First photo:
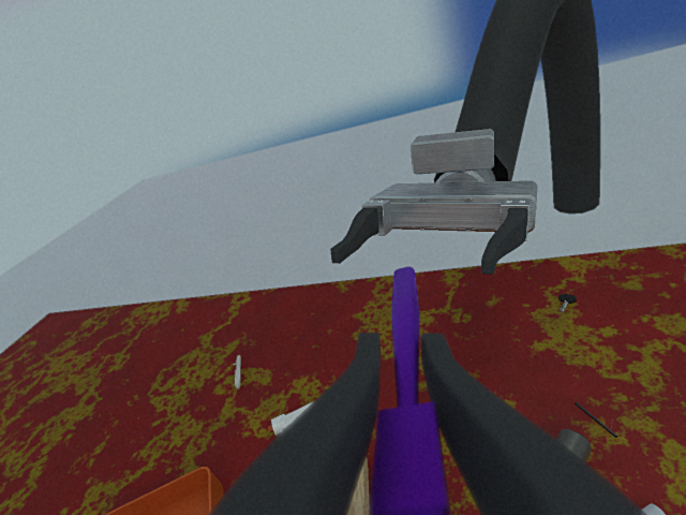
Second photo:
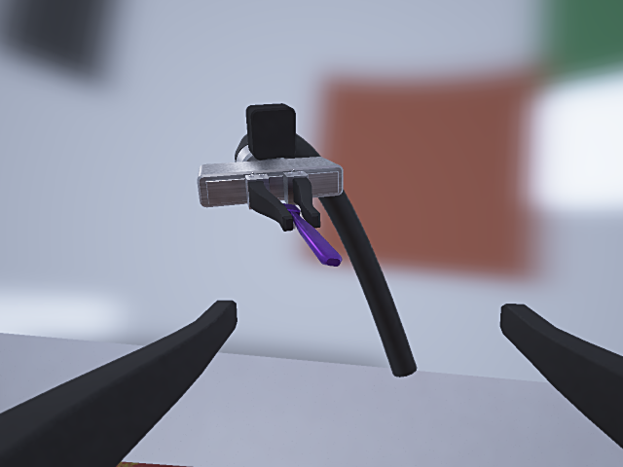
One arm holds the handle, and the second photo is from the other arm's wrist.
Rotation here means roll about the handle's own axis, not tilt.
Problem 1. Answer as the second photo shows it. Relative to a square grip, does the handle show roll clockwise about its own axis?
Yes
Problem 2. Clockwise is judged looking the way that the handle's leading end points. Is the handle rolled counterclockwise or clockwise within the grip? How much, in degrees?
Counterclockwise, 13.6°
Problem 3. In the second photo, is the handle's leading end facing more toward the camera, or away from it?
Toward
